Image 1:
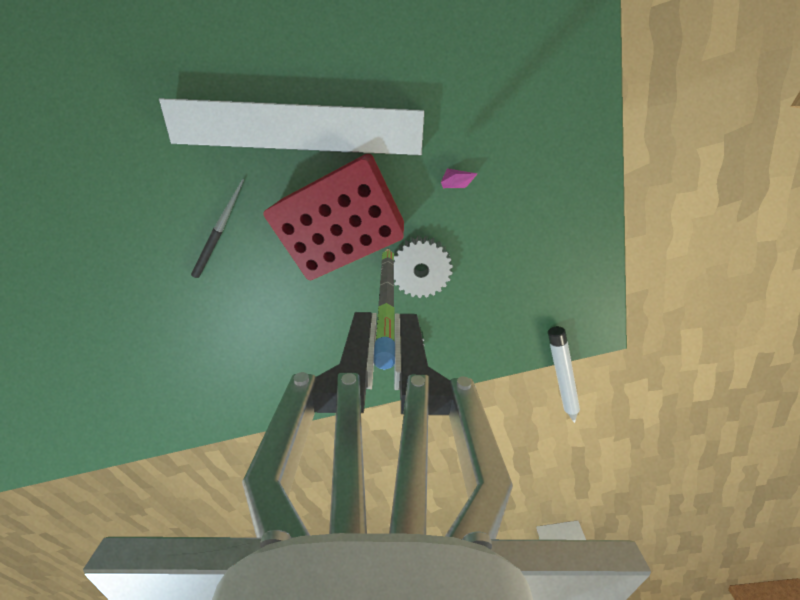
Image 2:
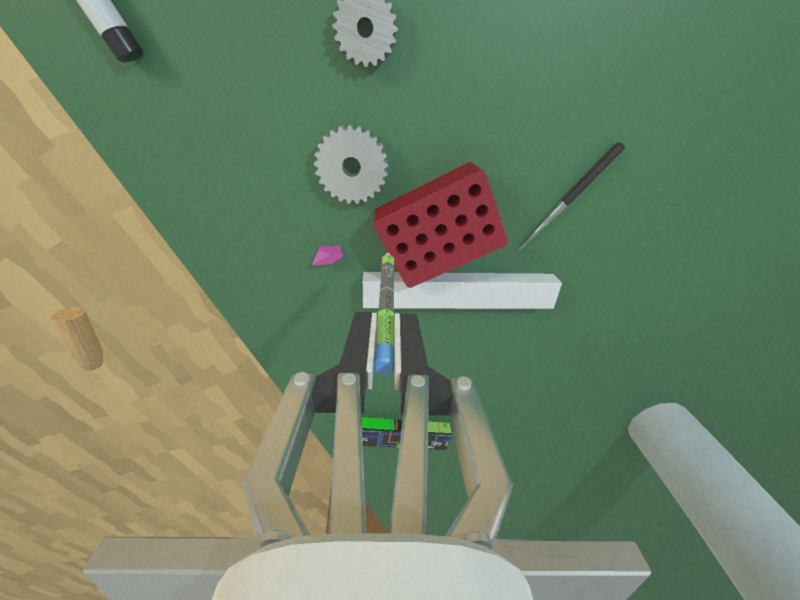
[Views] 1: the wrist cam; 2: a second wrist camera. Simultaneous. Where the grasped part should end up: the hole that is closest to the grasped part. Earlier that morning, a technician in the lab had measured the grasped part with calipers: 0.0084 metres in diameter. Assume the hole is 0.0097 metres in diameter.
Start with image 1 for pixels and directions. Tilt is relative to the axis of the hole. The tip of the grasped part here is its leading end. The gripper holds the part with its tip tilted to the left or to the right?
The tip is tilted to the left.
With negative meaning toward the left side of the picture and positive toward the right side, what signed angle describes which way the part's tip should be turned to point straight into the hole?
+2.4°
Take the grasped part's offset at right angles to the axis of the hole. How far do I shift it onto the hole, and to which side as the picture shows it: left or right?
4.5 mm to the left
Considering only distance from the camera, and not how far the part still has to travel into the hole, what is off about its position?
It is too close to the camera
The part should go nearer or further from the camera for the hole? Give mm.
Further, 2.0 mm.
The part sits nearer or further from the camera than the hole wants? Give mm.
Nearer, 2.0 mm.
